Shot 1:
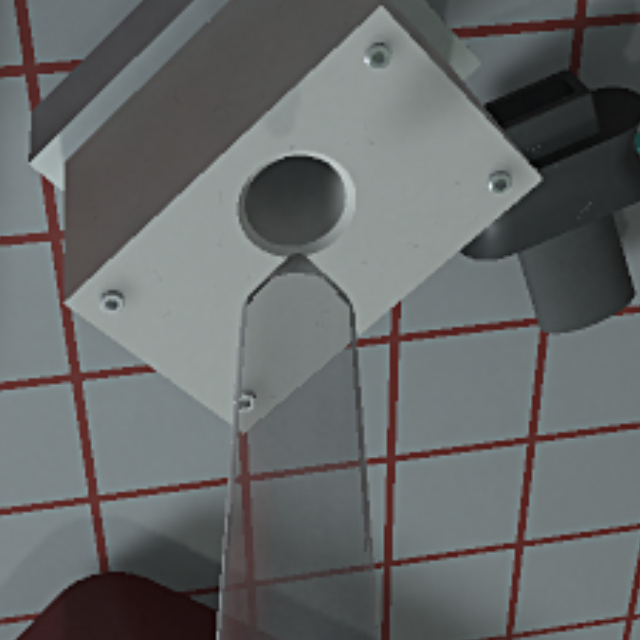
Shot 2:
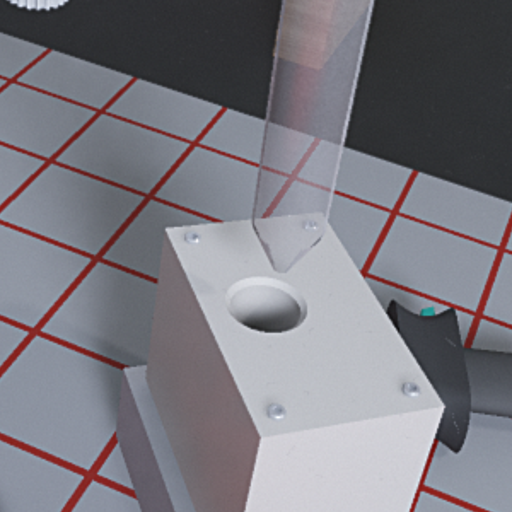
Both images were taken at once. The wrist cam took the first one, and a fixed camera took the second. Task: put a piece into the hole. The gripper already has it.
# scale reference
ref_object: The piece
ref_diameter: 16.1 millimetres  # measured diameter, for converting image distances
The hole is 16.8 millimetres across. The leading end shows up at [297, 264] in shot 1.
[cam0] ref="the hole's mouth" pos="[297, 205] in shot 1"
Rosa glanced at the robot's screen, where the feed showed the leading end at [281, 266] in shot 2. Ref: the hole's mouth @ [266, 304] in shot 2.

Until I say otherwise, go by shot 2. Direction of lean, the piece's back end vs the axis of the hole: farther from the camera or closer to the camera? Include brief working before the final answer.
Leading end at [281, 266]
50 mm back along its center line: [310, 99]
If it were straight, that would be at [320, 74]
The difference has a component of 22.7 px closer to the camera
At about 2.52 px/mm, that's 22.7 / 2.52 = 9.0 mm
Its back end leans asin(9.0 / 50) = 10° that way, so its leading end points farther from the camera
Final answer: Closer

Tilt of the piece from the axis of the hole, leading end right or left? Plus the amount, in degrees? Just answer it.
1° right

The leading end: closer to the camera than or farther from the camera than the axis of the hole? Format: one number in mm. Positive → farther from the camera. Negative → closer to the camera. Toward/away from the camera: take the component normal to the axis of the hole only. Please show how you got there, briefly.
Shot 2: leading end at [281, 266], hole at [266, 304]
Shot 1: leading end at [297, 264], hole at [297, 205]
Let g be the gap along the axis, d the offset away from shot 2's camera, and s the offset to the right in shot 2
s ≈ 1.6 mm
In shot 2 it looks 8.9 mm out along the axis: 0.76 g + 0.65 d = 8.9
In shot 1 it looks -3.1 mm across the axis (right is positive): 1.0 d - 0.07 s = -3.1
Solving: g = 14.3 mm, d = -3.0 mm
Final answer: -3.0
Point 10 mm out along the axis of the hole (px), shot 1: [308, 236]
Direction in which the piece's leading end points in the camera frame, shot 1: [0.01, -0.52, 0.85]
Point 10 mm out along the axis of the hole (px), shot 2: [273, 271]
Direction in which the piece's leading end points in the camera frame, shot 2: [-0.08, 0.71, 0.70]
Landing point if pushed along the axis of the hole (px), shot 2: [271, 313]
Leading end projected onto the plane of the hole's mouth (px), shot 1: [281, 219]

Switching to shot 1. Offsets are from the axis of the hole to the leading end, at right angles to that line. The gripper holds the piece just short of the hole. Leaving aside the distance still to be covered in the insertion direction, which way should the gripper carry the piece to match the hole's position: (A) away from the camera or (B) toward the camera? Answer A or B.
B

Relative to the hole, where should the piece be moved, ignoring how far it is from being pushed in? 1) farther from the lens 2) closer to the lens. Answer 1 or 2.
2
